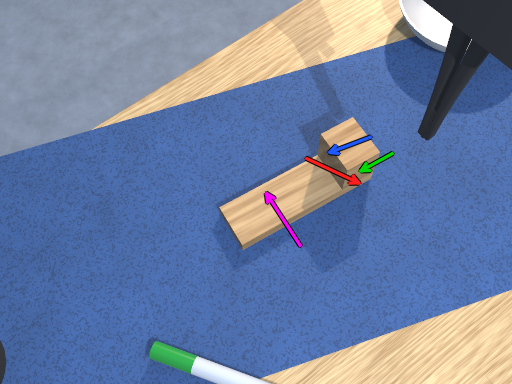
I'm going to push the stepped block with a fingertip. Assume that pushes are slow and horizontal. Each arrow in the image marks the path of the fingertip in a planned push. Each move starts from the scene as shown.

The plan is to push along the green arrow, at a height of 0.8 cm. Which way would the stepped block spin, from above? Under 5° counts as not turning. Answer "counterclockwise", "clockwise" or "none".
none

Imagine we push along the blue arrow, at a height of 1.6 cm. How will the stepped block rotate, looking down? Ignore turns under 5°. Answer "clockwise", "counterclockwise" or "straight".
counterclockwise
